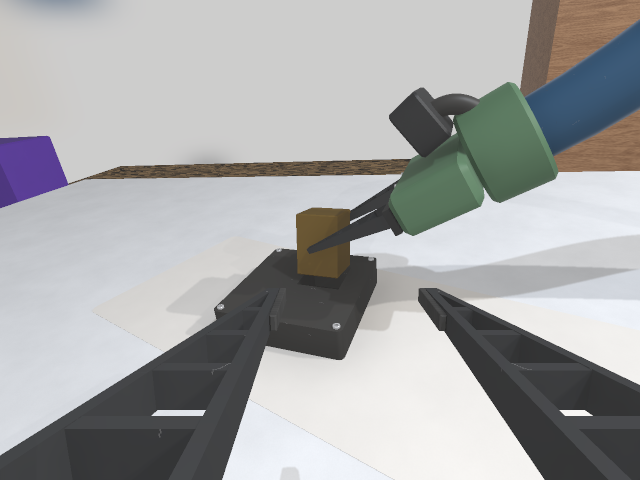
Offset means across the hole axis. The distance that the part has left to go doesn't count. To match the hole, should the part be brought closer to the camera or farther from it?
Closer
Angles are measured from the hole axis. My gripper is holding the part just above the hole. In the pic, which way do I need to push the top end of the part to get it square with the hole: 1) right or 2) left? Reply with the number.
2
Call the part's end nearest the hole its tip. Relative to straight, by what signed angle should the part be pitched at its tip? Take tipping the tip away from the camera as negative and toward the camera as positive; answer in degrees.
-10.2°
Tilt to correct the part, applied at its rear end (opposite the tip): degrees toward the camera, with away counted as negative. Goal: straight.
10.2°
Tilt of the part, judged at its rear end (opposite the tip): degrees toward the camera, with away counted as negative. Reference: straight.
-10.2°
